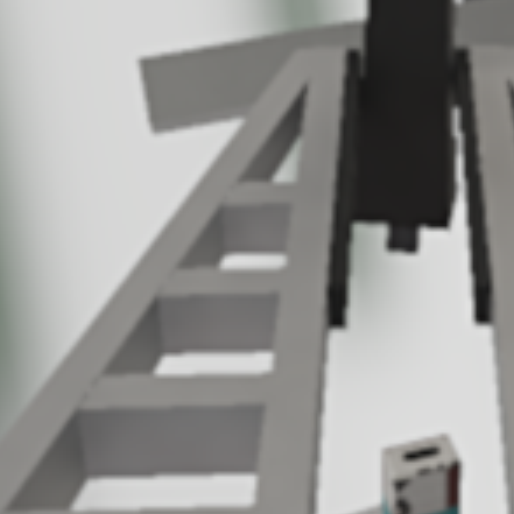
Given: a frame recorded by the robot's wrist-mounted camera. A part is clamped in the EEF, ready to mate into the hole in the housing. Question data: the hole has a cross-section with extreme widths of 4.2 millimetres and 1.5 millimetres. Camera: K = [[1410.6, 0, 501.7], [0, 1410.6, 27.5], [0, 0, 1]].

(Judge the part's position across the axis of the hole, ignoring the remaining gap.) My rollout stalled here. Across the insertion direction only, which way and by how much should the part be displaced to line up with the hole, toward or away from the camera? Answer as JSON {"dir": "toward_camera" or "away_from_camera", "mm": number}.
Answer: {"dir": "toward_camera", "mm": 5.6}
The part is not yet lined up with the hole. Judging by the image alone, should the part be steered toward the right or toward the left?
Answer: Toward the right
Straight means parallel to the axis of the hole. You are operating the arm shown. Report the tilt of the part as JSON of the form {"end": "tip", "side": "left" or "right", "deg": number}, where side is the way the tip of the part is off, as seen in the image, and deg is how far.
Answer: {"end": "tip", "side": "left", "deg": 2}
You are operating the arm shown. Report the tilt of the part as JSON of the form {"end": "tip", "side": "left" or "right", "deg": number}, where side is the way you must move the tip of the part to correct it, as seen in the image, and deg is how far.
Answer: {"end": "tip", "side": "right", "deg": 2}
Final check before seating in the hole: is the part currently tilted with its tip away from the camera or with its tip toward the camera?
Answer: It is tilted with its tip 5° toward the camera.
